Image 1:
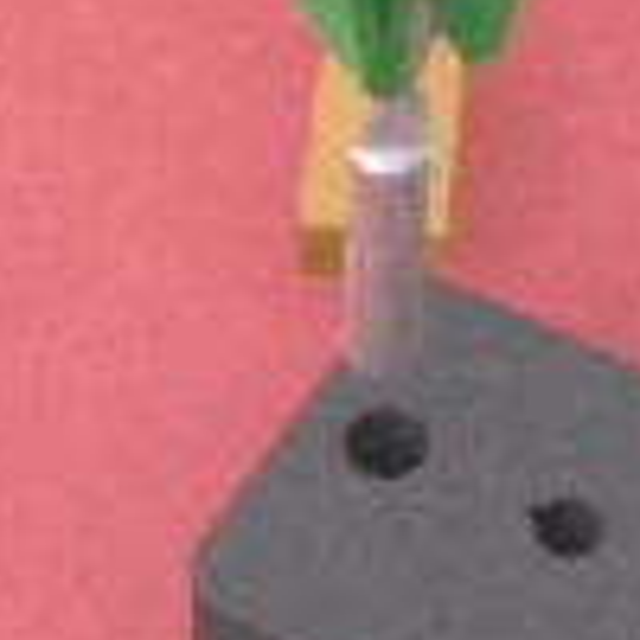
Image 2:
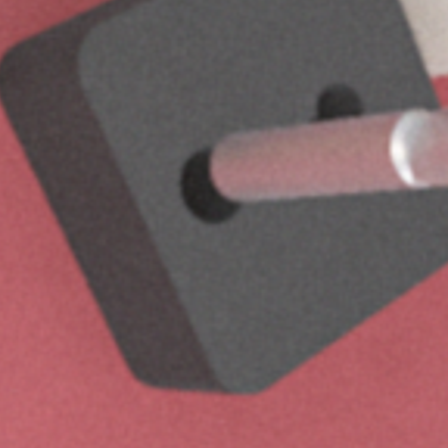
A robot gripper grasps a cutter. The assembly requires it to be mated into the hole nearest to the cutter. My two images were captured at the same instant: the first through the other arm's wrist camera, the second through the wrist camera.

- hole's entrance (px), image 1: [386, 442]
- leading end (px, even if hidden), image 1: [380, 352]
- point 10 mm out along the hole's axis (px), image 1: [389, 377]
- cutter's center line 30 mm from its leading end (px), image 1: [392, 133]
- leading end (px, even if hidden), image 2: [235, 167]
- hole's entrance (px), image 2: [212, 185]
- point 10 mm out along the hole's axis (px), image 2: [267, 180]
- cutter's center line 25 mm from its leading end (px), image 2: [394, 151]
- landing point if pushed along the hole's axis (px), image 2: [185, 172]
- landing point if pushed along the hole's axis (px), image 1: [378, 412]
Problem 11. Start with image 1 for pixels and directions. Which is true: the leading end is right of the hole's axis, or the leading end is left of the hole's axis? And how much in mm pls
left, 0.9 mm
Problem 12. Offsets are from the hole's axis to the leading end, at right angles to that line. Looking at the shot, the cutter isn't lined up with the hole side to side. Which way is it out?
Left
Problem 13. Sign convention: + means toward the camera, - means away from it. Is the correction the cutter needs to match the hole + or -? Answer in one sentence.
The correction is +.
